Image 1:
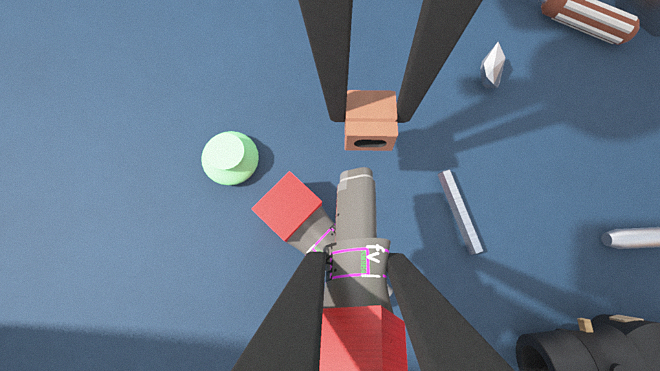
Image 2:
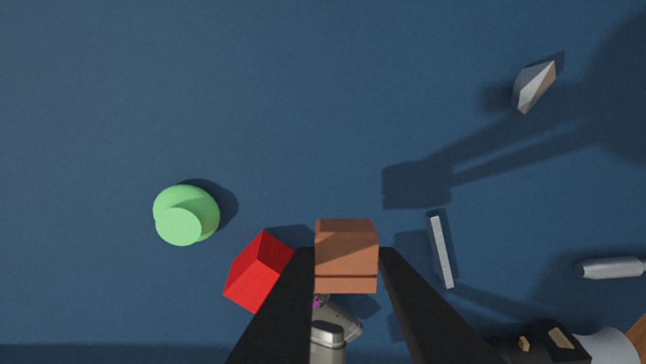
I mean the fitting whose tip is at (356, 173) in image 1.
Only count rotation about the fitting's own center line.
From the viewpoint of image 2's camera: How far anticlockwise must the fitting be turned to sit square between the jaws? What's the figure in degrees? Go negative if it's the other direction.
26
